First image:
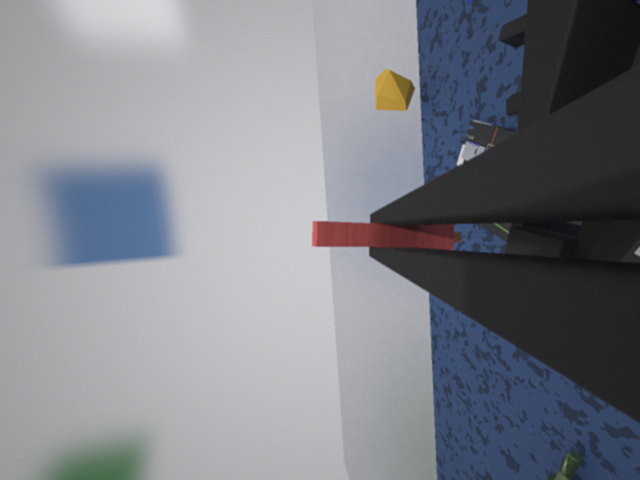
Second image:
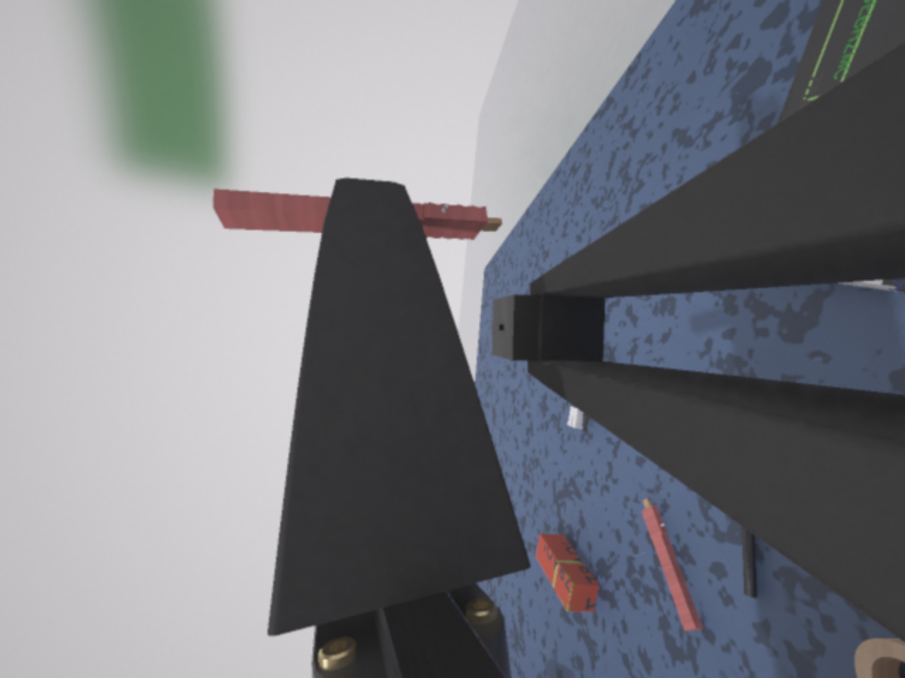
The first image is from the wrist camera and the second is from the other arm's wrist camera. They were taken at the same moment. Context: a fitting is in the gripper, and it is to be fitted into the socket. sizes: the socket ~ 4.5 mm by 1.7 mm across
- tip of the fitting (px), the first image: (459, 237)
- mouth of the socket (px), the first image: (527, 261)
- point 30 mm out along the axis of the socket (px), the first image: (450, 276)
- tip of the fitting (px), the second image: (498, 225)
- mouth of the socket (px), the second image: (501, 327)
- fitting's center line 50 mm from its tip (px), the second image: (286, 213)
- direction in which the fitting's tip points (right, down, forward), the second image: [0.95, -0.04, 0.31]
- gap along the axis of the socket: 0.2 cm
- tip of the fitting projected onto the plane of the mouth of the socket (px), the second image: (505, 225)
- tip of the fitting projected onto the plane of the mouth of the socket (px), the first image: (463, 236)

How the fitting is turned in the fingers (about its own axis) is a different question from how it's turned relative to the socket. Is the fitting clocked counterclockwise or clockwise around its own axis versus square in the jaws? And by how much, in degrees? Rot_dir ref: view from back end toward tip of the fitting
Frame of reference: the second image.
0.0 degrees

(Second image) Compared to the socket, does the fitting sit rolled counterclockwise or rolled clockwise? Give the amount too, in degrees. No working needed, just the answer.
counterclockwise, 14.7 degrees

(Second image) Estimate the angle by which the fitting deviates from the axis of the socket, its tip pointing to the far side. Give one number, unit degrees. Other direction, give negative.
9.3

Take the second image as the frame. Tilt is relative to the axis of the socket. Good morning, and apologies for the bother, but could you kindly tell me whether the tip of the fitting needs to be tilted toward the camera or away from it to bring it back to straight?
Toward

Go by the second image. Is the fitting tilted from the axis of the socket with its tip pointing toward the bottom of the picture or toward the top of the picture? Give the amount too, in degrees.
up, 1.9 degrees

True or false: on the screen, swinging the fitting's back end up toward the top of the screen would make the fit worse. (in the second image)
False

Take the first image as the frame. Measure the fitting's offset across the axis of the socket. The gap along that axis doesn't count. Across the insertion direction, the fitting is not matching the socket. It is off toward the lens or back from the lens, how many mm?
Back from the lens, 23 mm.

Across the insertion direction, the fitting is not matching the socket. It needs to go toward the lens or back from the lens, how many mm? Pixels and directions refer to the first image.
Toward the lens, 23 mm.
